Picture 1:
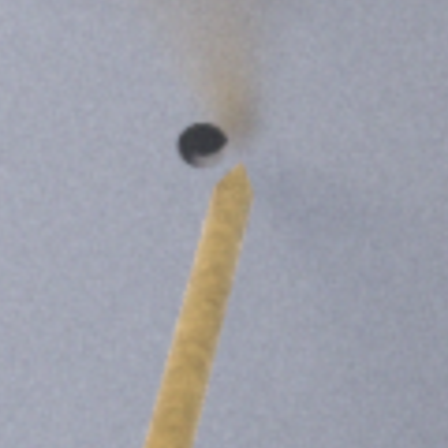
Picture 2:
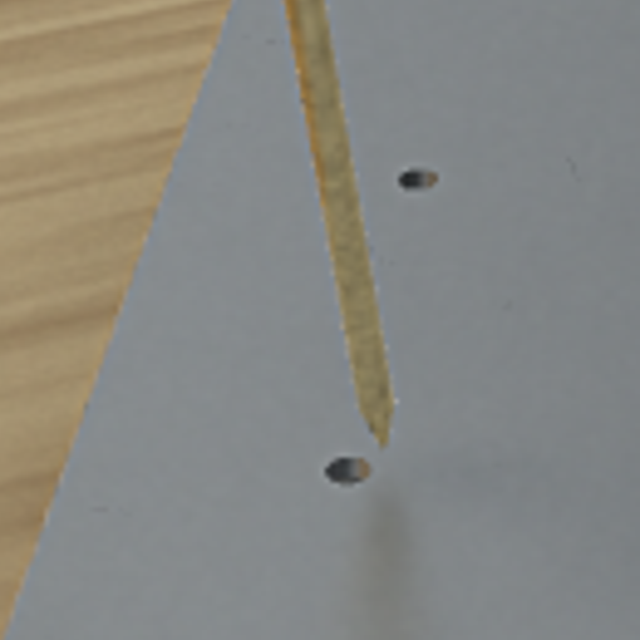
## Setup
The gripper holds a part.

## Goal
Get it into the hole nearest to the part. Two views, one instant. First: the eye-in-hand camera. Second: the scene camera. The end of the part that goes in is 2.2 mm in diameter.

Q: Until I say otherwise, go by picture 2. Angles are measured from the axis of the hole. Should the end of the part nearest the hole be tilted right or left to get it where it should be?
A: left
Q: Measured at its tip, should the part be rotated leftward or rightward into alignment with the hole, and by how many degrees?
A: Leftward, 5°
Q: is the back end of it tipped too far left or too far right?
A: left
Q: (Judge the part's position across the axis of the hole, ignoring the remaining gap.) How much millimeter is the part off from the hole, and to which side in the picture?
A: 2.2 mm to the right
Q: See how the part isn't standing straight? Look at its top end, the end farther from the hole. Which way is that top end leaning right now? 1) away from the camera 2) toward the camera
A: 2
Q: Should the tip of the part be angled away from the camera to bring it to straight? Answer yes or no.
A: no
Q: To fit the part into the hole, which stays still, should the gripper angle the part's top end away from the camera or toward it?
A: Angle the top end 4 degrees away from the camera.
